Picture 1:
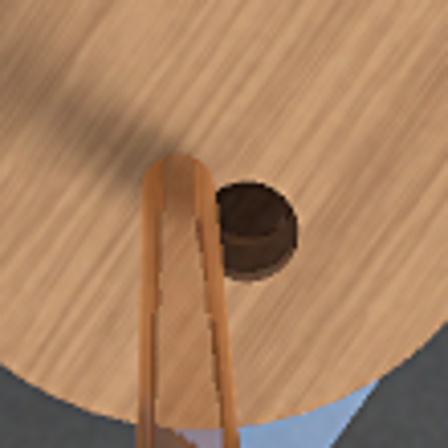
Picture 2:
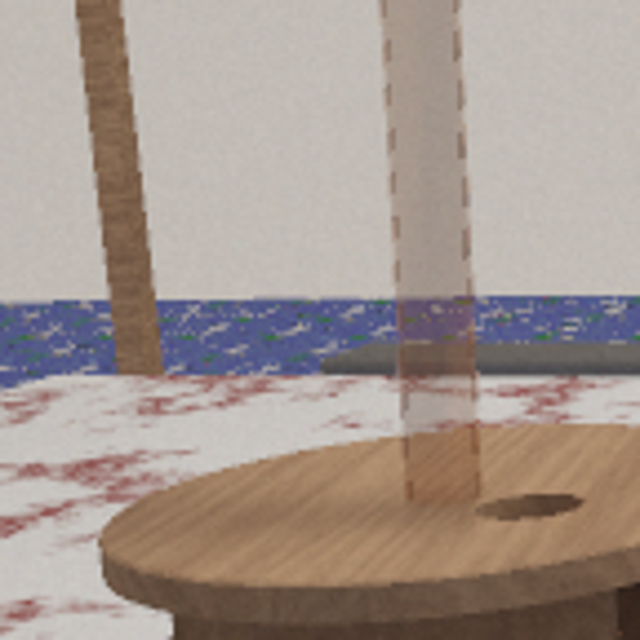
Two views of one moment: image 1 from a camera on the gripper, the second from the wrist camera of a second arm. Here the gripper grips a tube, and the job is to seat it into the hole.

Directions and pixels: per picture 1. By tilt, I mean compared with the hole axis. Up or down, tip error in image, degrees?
Up 4°
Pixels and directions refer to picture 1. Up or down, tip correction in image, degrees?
Down 4°
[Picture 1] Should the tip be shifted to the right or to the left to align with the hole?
right
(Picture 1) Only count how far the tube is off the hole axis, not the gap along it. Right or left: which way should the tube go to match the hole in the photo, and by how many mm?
Right, 7.4 mm
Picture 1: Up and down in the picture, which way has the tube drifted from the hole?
Up
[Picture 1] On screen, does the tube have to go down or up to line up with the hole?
Down
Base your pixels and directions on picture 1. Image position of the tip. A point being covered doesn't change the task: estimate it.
(178, 189)
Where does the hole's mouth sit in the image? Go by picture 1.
(246, 232)
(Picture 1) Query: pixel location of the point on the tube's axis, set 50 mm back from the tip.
(185, 356)
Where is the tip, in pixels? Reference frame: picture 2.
(443, 495)
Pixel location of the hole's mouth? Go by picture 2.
(529, 506)
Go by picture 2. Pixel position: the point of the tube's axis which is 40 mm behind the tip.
(425, 109)
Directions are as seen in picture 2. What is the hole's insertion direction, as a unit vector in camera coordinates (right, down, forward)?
[0.08, 0.98, 0.15]
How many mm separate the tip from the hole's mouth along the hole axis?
1.5 mm
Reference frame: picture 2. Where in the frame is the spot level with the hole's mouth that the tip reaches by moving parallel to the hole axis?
(445, 509)
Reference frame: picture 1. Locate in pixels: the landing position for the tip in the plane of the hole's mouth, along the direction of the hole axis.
(178, 185)
